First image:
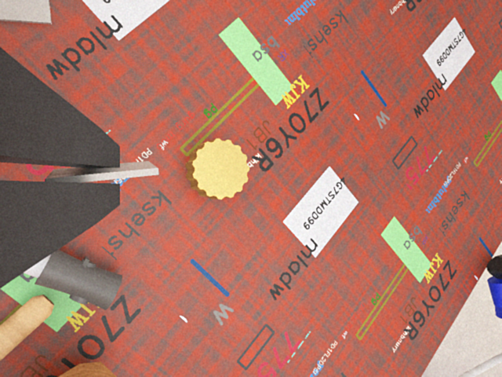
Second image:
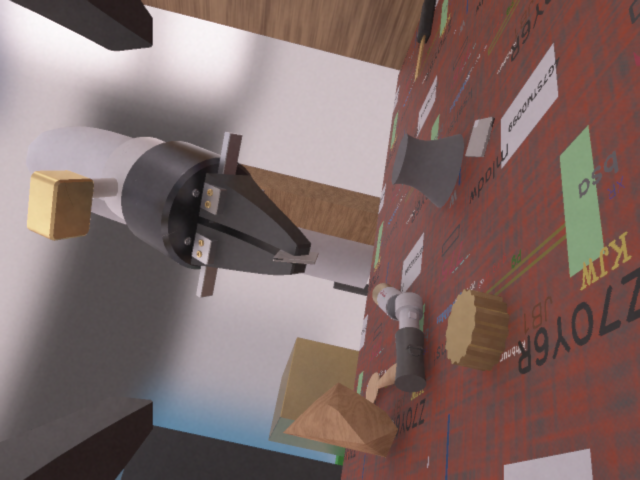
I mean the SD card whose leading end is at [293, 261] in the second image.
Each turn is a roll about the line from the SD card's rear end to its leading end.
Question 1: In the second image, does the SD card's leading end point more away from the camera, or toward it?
Toward
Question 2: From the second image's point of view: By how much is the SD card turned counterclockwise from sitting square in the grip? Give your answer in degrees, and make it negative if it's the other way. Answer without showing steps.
9
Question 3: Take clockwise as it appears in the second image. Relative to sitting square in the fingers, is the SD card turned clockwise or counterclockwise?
Counterclockwise
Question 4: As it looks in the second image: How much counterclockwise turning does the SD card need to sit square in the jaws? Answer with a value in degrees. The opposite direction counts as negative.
-9
